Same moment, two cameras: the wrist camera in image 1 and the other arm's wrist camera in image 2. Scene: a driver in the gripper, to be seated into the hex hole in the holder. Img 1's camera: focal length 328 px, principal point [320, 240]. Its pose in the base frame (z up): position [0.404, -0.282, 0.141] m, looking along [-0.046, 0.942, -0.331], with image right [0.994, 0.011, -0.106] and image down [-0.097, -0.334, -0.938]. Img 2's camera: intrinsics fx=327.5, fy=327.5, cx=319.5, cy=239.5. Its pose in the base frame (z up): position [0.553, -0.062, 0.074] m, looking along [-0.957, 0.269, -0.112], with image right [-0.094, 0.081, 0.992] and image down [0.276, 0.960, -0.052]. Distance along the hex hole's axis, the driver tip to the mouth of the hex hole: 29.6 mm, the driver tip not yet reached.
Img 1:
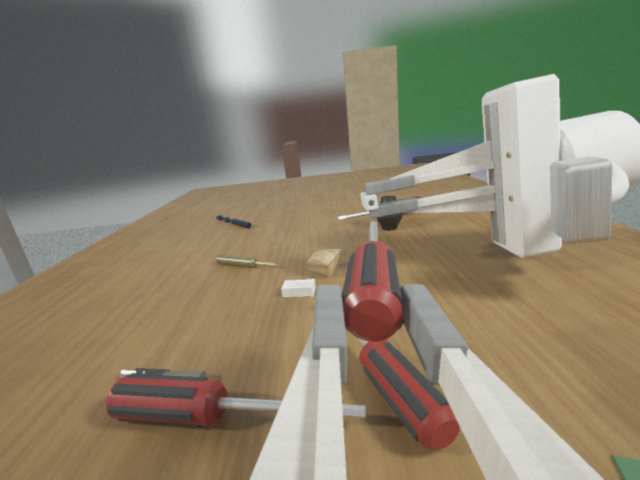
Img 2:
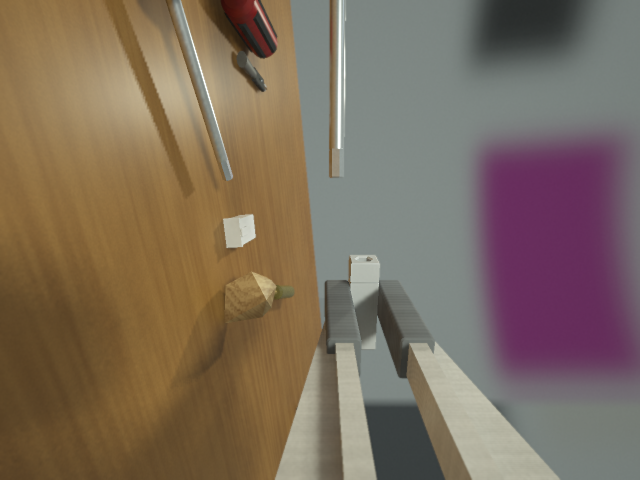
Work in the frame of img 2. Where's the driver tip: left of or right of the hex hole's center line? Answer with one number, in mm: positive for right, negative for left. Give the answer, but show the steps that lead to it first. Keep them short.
Leading end at [336, 177], hex hole at [363, 258]
Gap along the axis ≈ 29.6 mm
Pushed straight in, it lands at [335, 255]
Its miss has a component of 28.5 px left
Scale that way ≈ 2.63 px/mm
Offset = 28.5 / 2.63 = 10.8 mm
Answer: -10.8

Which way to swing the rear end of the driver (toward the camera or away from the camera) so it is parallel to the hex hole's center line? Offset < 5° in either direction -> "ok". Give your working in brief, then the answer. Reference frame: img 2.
If it were straight, the driver would be seen about 85° from end-on
It's seen about 93° from end-on
Its rear end leans 93 - 85 = 8° away from the camera, so its leading end points toward the camera
Answer: toward

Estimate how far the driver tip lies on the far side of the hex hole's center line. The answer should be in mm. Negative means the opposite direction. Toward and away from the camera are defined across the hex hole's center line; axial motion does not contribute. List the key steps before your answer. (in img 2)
Leading end at [336, 177], hex hole at [363, 258]
Gap along the axis ≈ 29.6 mm
Pushed straight in, it lands at [335, 255]
Its miss has a component of 2.6 px away from the camera
Scale that way ≈ 0.85 px/mm
Offset = 2.6 / 0.85 = 3.1 mm
Answer: 3.1

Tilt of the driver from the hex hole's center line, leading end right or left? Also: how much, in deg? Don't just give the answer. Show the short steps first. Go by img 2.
Leading end at [336, 177]
50 mm back along its center line: [337, 28]
If it were straight, that would be at [338, 19]
The difference has a component of 2.2 px left
At about 3.03 px/mm, that's 2.2 / 3.03 = 0.7 mm
Its rear end leans asin(0.7 / 50) = 1° that way, so its leading end points right
Answer: right, 1°

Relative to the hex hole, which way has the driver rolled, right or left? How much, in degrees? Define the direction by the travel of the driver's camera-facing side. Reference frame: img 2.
Unclear from this view: somewhere between 15° left and 16° right. I'd look again from closer, or from another side.
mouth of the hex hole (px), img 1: [371, 203]
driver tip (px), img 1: [373, 224]
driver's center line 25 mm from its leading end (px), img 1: [373, 233]
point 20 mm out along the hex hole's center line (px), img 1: [375, 207]
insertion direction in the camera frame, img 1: [0.02, -0.26, 0.97]
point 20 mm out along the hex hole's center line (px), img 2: [365, 206]
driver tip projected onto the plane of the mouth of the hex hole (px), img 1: [368, 216]
